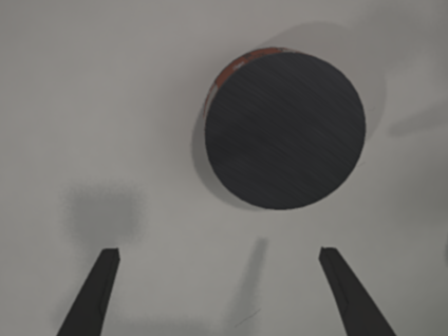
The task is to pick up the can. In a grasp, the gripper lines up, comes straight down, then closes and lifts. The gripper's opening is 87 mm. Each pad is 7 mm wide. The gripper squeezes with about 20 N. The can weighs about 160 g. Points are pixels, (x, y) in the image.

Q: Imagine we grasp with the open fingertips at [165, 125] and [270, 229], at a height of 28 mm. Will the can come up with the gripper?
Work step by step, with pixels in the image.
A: Way in: clear.
The fingers overlap it by 7 mm from their tips.
They meet a corner or a slope.
That's too steep for friction to hold.
Answer: No
